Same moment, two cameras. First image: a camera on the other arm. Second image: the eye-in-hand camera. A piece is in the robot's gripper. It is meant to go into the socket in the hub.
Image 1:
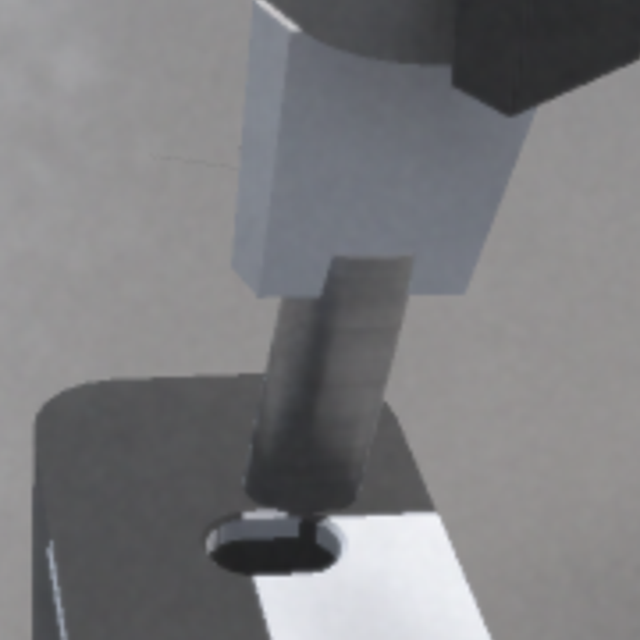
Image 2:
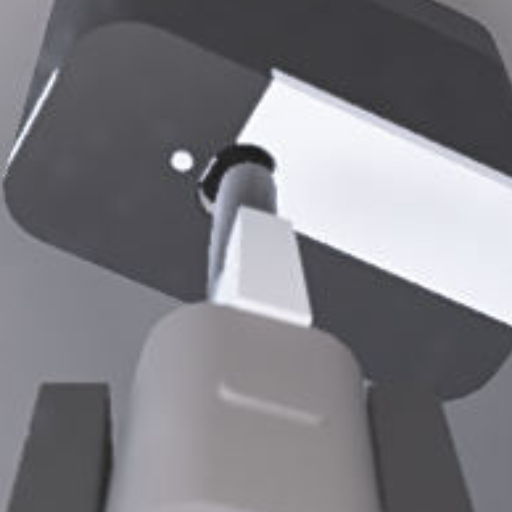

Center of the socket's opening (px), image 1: [274, 542]
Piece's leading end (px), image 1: [299, 491]
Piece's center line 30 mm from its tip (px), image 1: [394, 83]
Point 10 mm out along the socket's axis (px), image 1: [288, 429]
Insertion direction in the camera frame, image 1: [-0.02, 0.75, 0.66]
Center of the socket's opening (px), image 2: [238, 184]
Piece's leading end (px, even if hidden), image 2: [244, 200]
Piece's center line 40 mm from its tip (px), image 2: [238, 469]
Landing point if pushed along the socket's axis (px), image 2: [244, 174]
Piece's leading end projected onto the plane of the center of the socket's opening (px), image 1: [293, 540]

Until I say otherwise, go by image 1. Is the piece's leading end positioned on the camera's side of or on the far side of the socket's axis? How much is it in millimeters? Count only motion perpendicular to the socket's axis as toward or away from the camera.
Far side, 0.4 mm

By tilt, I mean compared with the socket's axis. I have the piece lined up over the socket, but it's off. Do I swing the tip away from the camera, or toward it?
Away from the camera.

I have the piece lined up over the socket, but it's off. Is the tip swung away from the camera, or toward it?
Toward the camera.

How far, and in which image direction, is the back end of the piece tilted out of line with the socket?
5° to the right

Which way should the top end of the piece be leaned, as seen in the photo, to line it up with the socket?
Left

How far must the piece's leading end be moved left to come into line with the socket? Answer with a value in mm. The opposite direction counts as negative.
1.3

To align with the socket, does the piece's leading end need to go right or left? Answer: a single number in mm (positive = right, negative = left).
-1.3

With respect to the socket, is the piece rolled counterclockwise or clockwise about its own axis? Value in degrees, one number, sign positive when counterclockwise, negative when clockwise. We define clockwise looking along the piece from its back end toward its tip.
12

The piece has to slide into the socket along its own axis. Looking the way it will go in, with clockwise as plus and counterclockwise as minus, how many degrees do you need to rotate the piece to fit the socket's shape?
+12°

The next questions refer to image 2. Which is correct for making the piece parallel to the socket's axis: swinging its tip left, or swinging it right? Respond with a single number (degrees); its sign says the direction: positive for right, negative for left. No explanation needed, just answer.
-1
